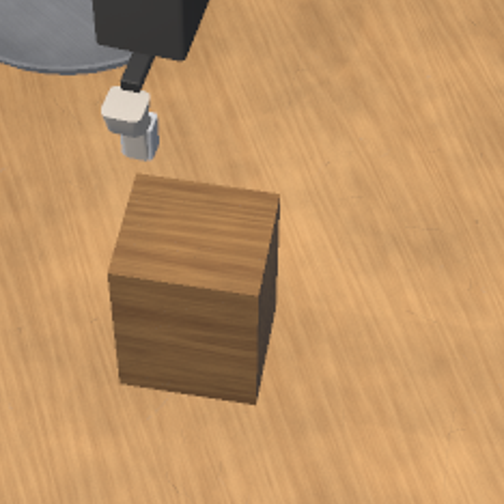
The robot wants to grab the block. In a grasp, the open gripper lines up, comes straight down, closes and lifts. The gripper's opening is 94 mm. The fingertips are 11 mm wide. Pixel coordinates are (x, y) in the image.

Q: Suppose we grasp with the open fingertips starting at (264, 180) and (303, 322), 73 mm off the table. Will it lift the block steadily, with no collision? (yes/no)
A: no
